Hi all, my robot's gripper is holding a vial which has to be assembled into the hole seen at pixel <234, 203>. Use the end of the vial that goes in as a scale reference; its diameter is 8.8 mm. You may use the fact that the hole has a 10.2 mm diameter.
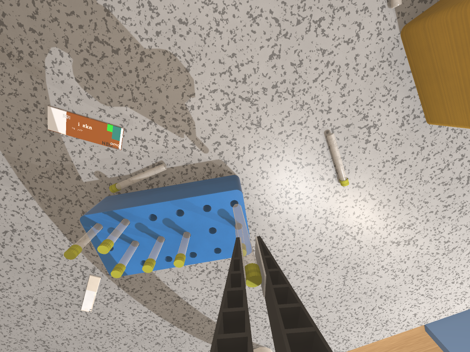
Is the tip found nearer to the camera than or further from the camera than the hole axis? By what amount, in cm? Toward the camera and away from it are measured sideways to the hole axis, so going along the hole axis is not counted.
1.49 cm nearer
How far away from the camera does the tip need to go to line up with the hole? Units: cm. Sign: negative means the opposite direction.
+1.49
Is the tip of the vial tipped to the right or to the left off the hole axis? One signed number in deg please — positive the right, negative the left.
-4
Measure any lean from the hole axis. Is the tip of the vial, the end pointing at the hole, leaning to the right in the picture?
No
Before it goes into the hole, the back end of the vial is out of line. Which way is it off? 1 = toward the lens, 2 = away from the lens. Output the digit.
2
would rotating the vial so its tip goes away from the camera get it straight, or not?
yes
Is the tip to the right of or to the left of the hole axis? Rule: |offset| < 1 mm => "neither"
right
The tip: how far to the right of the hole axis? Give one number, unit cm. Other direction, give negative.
+0.25
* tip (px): [236, 207]
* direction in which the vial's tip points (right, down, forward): [-0.13, -0.40, 0.91]
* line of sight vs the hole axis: 31°
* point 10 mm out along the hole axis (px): [234, 208]
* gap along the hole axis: 3.24 cm
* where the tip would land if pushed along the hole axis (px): [235, 192]
